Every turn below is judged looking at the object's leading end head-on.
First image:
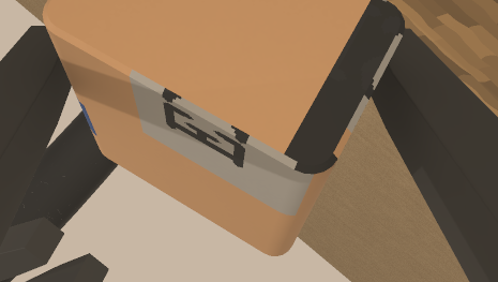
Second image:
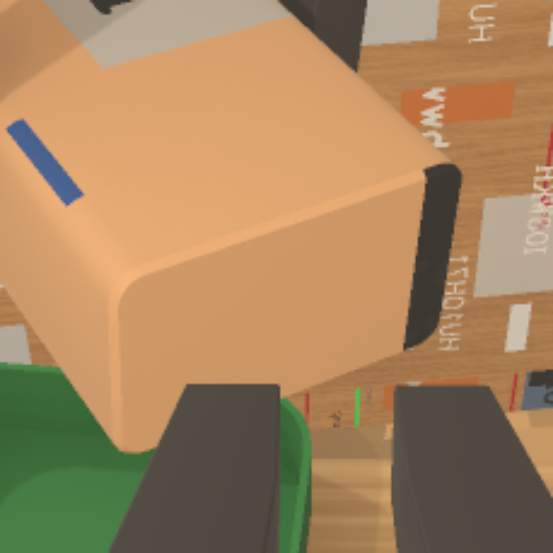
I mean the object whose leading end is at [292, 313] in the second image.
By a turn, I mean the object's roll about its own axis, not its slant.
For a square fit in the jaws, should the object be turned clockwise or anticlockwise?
clockwise
